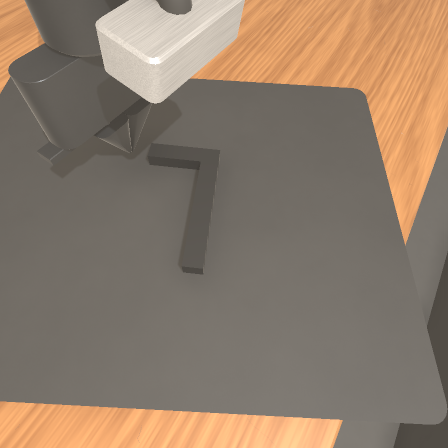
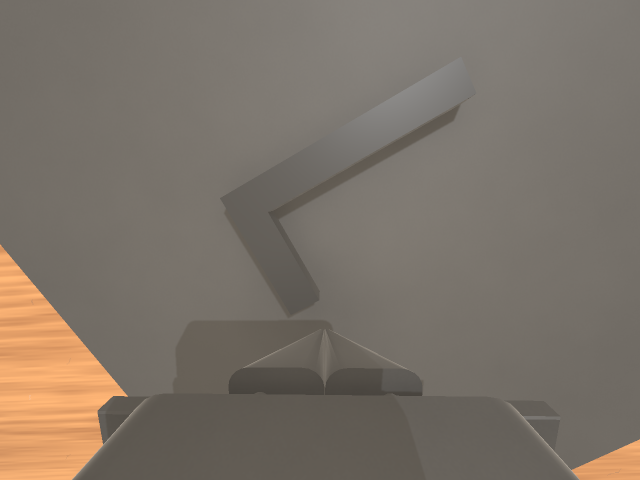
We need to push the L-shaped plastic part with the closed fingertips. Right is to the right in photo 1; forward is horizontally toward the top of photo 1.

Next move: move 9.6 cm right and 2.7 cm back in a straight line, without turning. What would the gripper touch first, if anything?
The L-shaped plastic part
